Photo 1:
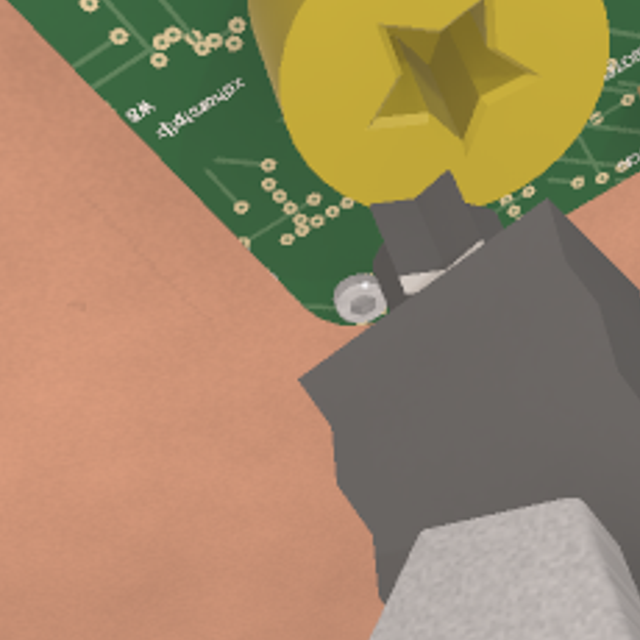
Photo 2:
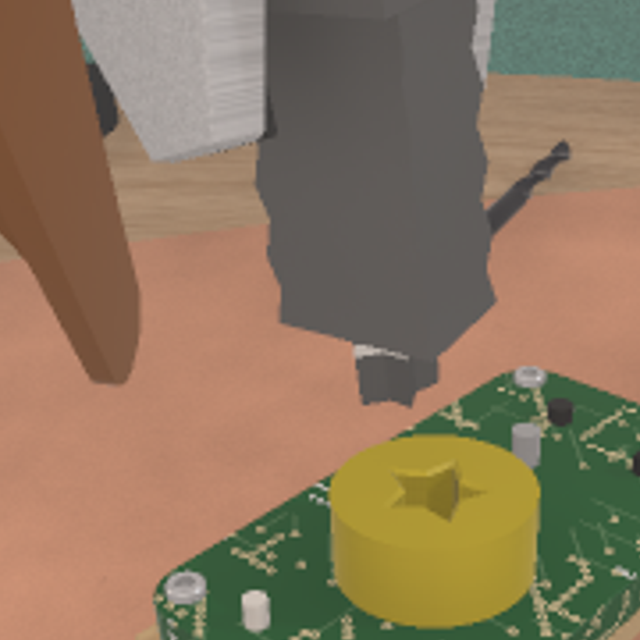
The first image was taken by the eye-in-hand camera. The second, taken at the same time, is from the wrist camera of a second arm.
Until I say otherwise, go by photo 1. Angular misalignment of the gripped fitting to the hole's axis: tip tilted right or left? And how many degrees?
Left, 1 degree
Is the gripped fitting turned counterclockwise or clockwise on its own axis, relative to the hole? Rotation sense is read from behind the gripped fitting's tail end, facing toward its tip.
Counterclockwise
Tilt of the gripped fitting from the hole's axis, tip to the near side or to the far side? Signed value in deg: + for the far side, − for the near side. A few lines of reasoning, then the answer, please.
Tip at (425,222)
20 mm back along its center line: (514,424)
If it were straight, that would be at (500,407)
The difference has a component of 22.1 px to the far side
At about 8.8 px/mm, that's 22.1 / 8.8 = 2.5 mm
Its tail end leans asin(2.5 / 20) = 7° that way, so its tip points to the near side
Final answer: -7
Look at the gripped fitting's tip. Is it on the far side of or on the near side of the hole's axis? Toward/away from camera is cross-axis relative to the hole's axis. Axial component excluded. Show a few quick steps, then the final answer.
Photo 1: tip at (425,222), hole at (449,78)
Photo 2: tip at (396,387), hole at (434,488)
Let g be the gap along the axis, d the offset away from photo 1's camera, and s the offset to the right in photo 1
s ≈ -6.4 mm
In photo 1 it looks 8.7 mm out along the axis: 0.62 g + 0.78 d + 0.03 s = 8.7
In photo 2 it looks 13.1 mm out along the axis: 0.84 g - 0.35 d - 0.41 s = 13.1
Solving: g = 12.9 mm, d = 1.1 mm
Final answer: Far side
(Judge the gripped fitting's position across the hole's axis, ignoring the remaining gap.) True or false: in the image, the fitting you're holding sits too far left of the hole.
True
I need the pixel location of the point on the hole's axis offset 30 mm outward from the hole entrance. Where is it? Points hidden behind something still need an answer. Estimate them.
(565,335)
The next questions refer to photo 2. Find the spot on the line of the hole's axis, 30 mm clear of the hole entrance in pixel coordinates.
(434,278)
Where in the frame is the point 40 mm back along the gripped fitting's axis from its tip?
(362,96)
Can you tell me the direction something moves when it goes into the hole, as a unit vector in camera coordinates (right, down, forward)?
[-0.03, 0.84, 0.55]
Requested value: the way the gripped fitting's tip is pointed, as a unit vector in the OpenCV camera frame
[0.05, 0.78, 0.63]
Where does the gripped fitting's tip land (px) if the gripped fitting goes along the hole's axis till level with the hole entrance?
(397,471)
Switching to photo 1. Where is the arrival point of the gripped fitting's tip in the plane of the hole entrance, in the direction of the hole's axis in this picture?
(383,118)
